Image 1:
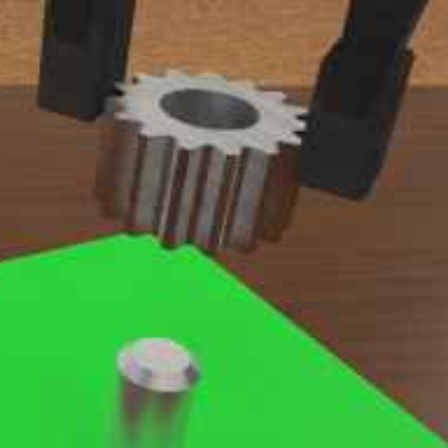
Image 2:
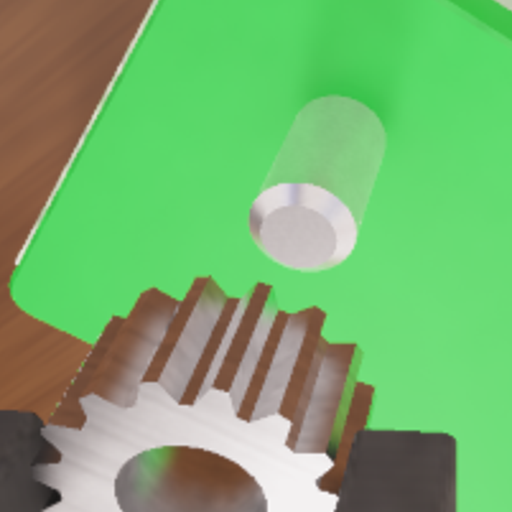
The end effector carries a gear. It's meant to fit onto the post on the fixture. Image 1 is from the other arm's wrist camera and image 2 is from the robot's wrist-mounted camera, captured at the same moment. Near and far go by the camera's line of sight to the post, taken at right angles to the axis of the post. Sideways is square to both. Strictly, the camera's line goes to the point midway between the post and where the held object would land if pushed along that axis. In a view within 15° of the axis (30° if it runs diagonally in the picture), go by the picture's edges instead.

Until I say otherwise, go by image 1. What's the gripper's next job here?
It's lined up and straight, so guide it straight on.
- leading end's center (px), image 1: (190, 205)
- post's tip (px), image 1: (160, 354)
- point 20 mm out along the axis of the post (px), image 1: (182, 246)
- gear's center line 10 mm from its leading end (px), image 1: (203, 141)
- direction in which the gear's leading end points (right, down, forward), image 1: [-0.08, 0.83, 0.55]
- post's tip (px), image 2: (298, 237)
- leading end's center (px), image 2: (237, 387)
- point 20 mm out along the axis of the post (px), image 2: (255, 342)
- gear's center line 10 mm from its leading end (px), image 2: (207, 460)
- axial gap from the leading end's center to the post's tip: 27.0 mm
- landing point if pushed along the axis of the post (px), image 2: (298, 237)
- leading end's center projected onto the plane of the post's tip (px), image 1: (160, 354)
